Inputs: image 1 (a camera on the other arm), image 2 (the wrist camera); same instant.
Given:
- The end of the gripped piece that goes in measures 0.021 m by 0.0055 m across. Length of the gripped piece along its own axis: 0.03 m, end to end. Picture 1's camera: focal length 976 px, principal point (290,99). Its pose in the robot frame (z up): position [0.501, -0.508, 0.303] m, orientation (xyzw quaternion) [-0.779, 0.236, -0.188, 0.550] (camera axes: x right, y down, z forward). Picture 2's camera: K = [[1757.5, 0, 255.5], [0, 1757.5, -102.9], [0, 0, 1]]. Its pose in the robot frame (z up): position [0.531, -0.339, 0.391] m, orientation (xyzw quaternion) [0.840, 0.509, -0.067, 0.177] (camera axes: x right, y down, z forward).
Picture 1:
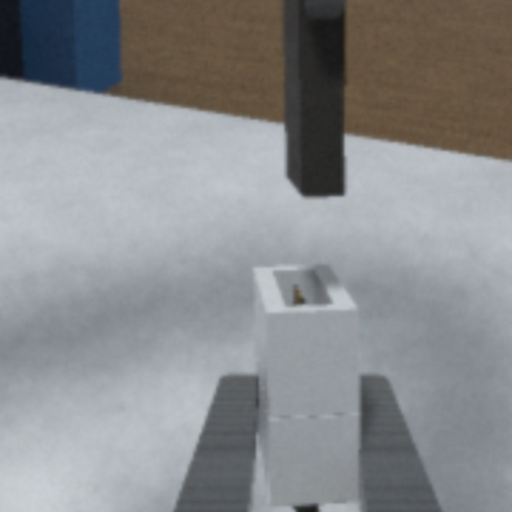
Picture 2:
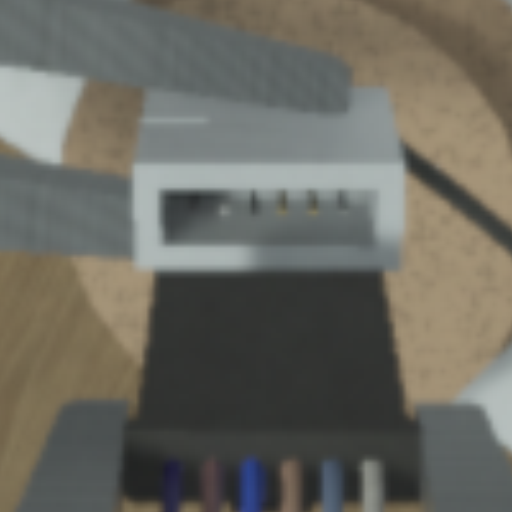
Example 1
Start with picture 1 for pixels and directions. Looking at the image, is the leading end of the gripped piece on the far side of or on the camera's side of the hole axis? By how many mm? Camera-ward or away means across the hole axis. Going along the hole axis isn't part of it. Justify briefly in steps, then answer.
Picture 1: leading end at (313,187), hole at (300,286)
Picture 2: leading end at (268,295), hole at (269,217)
Let g be the gap along the axis, d the offset away from picture 1's camera, and s the offset to the right in picture 1
s ≈ 1.9 mm
In picture 1 it looks 13.1 mm out along the axis: 0.97 g + 0.22 d = 13.1
In picture 2 it looks -0.2 mm across the axis (right is positive): 0.99 d - 0.14 s = -0.2
Solving: g = 13.5 mm, d = 0.1 mm
So: 0.1 mm to the far side

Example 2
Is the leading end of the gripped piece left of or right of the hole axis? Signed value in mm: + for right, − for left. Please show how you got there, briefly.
Leading end at (313,187), hole at (300,286)
Gap along the axis ≈ 13.4 mm
Pushed straight in, it lands at (315,285)
Its miss has a component of 14.4 px right
Scale that way ≈ 7.4 px/mm
Offset = 14.4 / 7.4 = 1.9 mm
So: 1.9

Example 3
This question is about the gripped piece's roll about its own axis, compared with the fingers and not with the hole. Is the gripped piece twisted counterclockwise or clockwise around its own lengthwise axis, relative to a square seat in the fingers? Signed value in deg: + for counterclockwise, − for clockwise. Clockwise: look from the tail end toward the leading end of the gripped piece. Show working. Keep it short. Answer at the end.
Across its leading end, its midline runs from (293,187) to (333,186)
Square in the fingers, that would run from (293,187) to (333,186)
So it's rolled about 0°
So: 0

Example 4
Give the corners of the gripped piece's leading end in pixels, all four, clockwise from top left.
(286,178), (323,177), (345,196), (301,198)

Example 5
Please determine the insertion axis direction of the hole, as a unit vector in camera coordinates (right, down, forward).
[0.02, 1.00, 0.04]

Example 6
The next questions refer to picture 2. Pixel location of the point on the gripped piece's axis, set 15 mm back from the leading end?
(270,373)

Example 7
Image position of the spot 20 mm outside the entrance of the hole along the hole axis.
(271,307)

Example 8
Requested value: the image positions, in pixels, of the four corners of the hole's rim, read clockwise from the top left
(159,188), (378,189), (377,247), (160,246)

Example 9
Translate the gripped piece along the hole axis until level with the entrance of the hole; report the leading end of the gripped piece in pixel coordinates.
(267,236)
